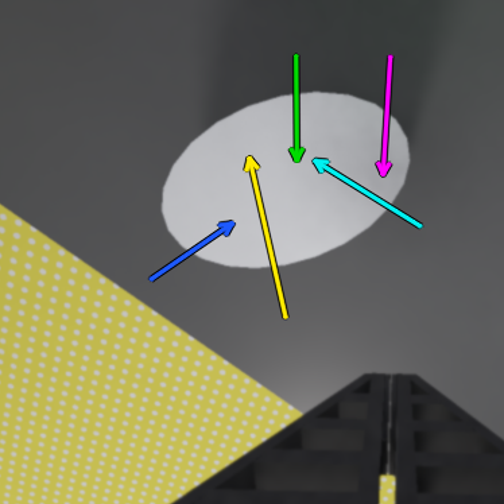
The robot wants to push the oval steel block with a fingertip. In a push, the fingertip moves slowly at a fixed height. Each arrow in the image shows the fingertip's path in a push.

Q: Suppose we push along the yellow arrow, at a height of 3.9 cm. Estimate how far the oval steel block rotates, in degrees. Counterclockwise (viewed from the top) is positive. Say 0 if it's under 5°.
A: -30
